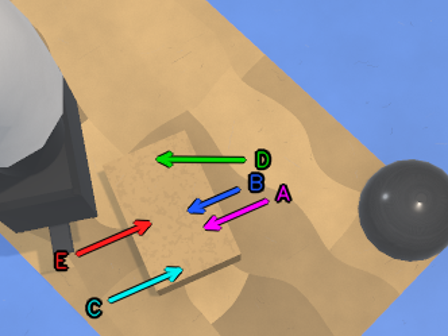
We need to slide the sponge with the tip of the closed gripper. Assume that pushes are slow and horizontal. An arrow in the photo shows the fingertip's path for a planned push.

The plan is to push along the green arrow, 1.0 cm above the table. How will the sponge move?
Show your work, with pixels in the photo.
The push goes from [243, 159] to [159, 159].
In the photo, it goes mostly left.
The center of mass is at [172, 213].
The push's line passes above the center of mass.
Pushing left, above the center of mass, turns it counterclockwise.
Answer: It slides, and turns counterclockwise by about 30° (seen from above).
